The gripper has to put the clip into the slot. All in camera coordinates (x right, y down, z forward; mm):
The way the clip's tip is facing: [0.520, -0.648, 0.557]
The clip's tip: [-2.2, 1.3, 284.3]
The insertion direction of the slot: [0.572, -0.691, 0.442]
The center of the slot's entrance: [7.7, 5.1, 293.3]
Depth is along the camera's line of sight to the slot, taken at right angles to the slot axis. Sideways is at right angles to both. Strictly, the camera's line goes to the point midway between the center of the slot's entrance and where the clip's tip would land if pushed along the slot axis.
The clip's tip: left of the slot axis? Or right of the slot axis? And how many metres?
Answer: Left, 0.0099 m

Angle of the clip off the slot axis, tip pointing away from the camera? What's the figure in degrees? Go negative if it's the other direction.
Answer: 8

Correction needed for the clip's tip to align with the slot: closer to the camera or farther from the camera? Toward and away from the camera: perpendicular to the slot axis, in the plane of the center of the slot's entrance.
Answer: Farther

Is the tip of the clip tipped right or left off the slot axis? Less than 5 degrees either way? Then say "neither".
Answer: neither
